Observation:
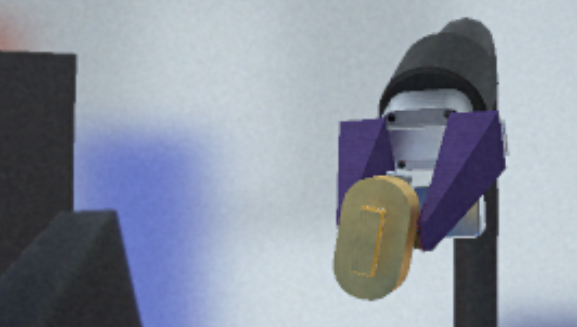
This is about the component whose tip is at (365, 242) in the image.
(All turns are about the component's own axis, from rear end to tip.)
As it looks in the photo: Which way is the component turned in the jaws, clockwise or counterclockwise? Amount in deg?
14° clockwise
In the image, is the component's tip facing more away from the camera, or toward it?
Toward
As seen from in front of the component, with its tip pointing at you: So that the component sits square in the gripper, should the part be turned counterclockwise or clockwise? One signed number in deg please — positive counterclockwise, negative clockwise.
14
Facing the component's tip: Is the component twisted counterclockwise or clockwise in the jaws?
Clockwise
